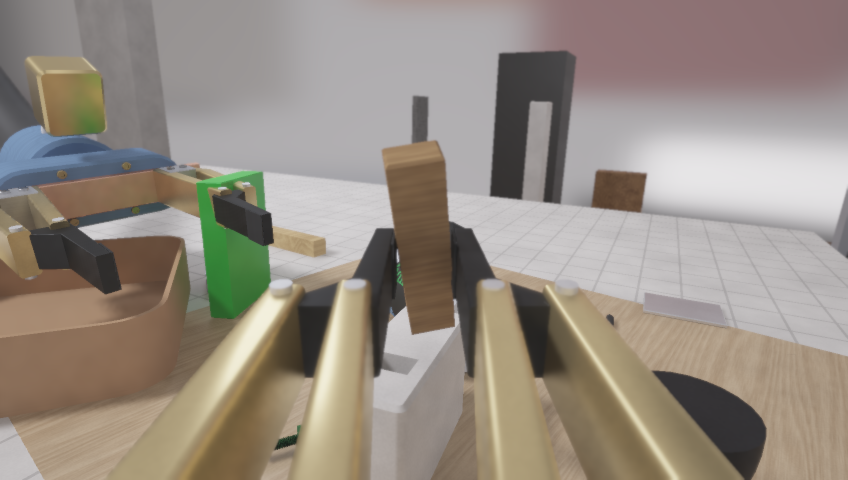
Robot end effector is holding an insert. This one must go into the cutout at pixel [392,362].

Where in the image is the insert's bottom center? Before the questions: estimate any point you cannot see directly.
(430, 320)

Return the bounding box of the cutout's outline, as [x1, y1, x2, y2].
[365, 350, 418, 375]

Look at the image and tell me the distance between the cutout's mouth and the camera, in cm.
16.2 cm

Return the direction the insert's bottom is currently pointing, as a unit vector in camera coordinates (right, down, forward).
[0.08, 0.75, 0.65]

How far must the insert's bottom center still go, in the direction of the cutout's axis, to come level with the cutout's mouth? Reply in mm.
12.3 mm

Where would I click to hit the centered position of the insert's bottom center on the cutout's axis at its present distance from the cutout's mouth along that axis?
(392, 329)

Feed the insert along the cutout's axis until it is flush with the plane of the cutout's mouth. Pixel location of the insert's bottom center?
(429, 352)

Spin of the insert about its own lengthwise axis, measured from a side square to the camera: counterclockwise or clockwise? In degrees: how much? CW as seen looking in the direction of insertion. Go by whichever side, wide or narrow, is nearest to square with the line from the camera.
5.7° counterclockwise

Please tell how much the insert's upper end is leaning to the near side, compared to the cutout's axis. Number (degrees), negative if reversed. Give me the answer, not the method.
25.1

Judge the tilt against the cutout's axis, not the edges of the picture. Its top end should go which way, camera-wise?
Away from the camera.

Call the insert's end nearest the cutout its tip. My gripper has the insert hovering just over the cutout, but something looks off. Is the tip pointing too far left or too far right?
Too far right.

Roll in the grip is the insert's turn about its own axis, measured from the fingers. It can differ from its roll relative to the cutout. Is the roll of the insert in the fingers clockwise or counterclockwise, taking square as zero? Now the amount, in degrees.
10.0° counterclockwise

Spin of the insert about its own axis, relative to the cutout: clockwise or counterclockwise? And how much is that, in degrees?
29.8° counterclockwise

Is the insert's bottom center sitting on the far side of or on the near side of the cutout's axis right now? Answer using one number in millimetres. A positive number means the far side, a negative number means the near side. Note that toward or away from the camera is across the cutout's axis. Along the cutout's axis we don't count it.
6.9

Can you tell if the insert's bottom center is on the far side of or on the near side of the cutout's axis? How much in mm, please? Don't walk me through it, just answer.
6.9 mm to the far side

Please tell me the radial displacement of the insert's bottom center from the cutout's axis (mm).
14.7
